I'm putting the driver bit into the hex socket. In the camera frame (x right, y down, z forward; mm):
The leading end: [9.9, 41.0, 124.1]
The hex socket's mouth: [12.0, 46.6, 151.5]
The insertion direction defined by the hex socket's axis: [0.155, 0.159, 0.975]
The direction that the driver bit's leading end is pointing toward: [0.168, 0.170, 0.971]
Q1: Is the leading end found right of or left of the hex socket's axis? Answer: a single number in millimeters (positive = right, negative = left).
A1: 2.3
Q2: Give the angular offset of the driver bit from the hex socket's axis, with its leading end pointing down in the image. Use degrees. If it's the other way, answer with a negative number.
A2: 1
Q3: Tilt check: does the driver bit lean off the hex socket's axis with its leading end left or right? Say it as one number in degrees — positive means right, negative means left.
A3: 1
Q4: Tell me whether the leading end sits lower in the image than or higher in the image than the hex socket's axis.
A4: higher
